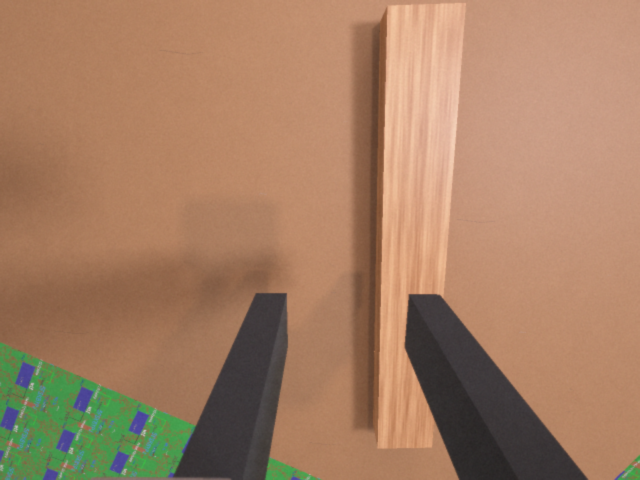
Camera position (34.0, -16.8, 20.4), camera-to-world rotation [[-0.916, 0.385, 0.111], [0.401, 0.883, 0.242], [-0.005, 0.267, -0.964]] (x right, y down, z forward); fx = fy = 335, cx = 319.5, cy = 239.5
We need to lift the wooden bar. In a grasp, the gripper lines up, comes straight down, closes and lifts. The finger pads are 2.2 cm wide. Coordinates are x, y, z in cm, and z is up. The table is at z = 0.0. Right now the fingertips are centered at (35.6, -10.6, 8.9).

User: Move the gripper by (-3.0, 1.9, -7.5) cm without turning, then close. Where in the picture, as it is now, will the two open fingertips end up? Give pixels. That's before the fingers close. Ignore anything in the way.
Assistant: (357, 266) and (432, 266)

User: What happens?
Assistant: A finger hits the wooden bar on the way in.

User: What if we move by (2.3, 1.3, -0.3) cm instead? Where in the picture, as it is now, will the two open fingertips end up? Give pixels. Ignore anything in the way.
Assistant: (251, 362) and (361, 363)

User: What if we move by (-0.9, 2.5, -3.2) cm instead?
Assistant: (332, 321) and (424, 322)

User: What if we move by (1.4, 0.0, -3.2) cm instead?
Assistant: (268, 295) and (362, 296)

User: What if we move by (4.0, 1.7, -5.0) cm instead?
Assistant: (244, 325) and (325, 326)
